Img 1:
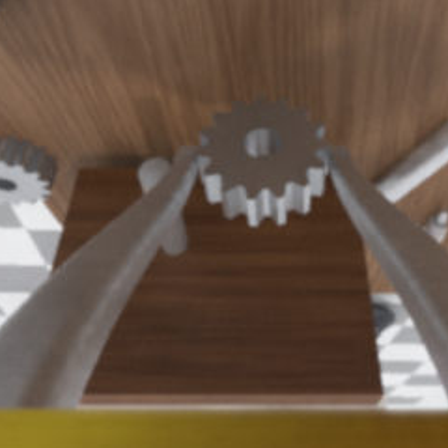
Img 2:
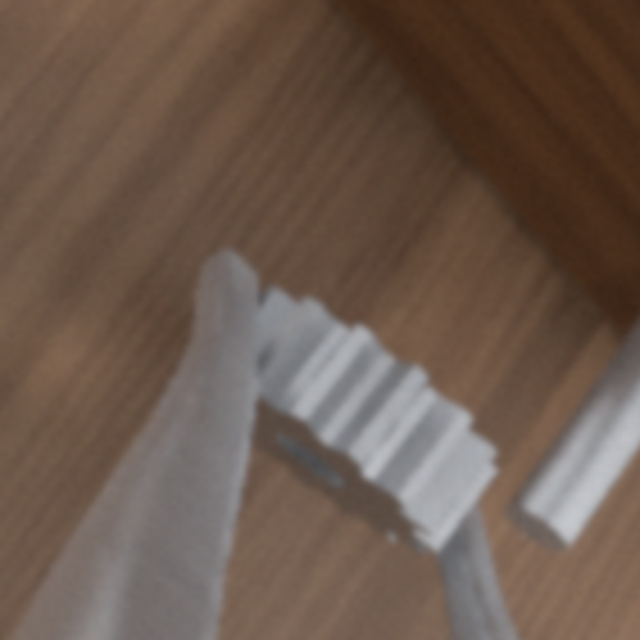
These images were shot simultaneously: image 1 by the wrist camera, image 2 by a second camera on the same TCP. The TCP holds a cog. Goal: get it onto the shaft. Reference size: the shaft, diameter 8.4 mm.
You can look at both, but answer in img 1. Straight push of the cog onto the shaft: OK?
Not yet. Swing the cog's back end 5° towards the camera, pivoting on its leading end. Move the cog 28 mm left and 6 mm away from the camera. Then guide it straight on.
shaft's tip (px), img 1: [154, 171]
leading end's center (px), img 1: [264, 169]
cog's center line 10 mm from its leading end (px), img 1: [262, 145]
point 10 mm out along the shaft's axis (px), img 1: [148, 150]
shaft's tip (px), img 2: [535, 528]
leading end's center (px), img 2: [371, 383]
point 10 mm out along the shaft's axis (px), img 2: [488, 596]
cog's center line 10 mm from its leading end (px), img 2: [316, 455]
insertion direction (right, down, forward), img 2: [0.61, -0.75, 0.26]
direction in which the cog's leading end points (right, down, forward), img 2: [0.61, -0.77, 0.16]
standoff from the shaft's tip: 3 mm
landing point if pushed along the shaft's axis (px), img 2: [384, 366]
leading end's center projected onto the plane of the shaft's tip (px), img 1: [264, 174]
